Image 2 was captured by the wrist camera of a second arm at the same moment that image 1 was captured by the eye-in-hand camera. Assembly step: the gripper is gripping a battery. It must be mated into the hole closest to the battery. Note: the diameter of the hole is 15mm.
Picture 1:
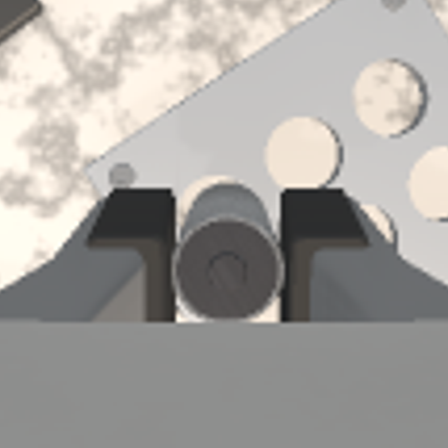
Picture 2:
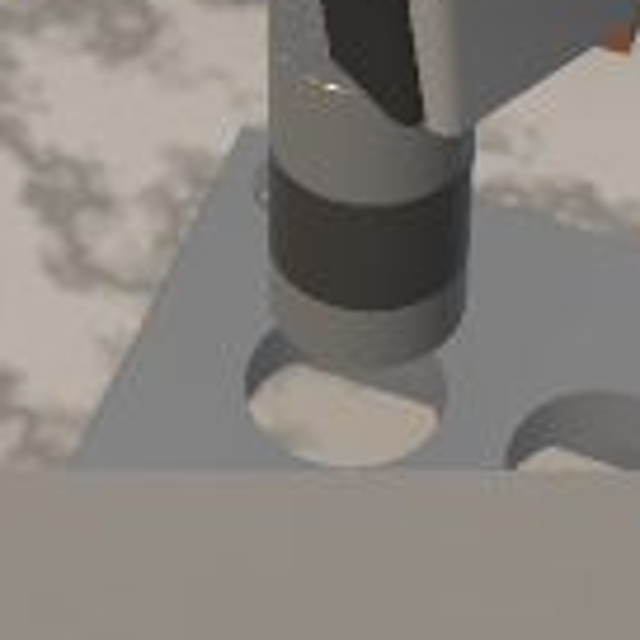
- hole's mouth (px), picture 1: [216, 214]
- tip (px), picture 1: [227, 221]
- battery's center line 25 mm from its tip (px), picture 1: [227, 242]
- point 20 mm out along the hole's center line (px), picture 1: [223, 228]
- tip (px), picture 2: [366, 297]
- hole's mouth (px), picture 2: [345, 386]
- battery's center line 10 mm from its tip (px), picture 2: [369, 202]
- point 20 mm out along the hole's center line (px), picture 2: [361, 213]
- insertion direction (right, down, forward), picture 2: [0.03, 0.66, 0.75]
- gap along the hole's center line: 12 mm
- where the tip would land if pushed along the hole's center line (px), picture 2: [357, 396]
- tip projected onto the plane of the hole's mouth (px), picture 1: [223, 214]
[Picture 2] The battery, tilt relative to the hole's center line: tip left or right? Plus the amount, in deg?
3° right
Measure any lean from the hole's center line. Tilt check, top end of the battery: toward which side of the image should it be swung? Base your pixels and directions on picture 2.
Right
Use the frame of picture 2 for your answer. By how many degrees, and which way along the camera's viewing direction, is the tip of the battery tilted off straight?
3° toward the camera
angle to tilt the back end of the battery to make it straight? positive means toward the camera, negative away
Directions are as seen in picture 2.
+3°
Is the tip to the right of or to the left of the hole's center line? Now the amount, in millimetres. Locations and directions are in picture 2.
1 mm right
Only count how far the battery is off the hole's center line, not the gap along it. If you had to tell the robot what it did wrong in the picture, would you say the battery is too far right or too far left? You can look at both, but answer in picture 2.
I'd say it's too far right.
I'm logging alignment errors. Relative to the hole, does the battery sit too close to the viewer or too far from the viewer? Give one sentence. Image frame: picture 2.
It sits too close to the viewer.
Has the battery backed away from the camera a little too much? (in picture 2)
No
